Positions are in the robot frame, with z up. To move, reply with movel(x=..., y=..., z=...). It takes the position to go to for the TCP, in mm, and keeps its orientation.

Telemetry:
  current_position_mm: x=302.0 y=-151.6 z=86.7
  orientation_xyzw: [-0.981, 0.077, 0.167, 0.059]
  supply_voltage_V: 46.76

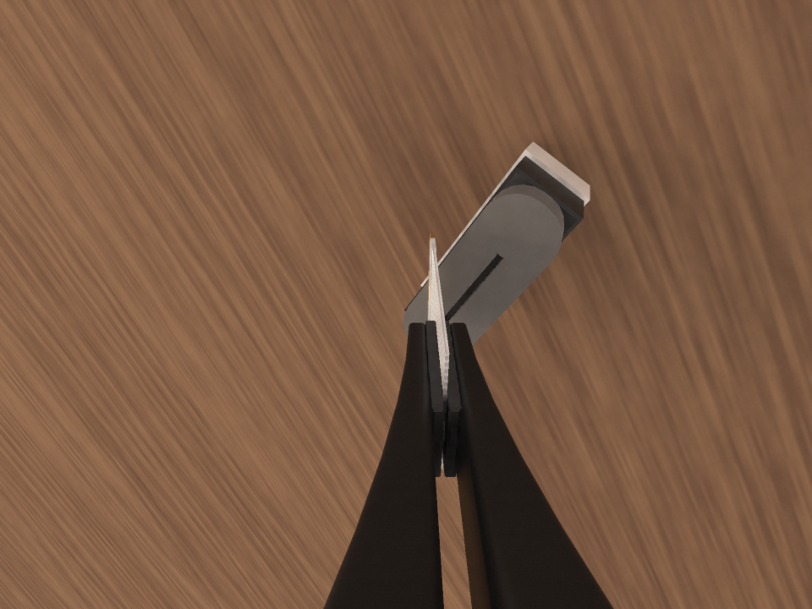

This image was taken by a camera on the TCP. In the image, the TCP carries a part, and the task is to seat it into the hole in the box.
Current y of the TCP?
-151.6
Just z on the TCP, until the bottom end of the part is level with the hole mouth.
movel(x=302.0, y=-151.6, z=82.0)
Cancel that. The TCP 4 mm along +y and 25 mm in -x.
movel(x=277.0, y=-147.6, z=86.7)
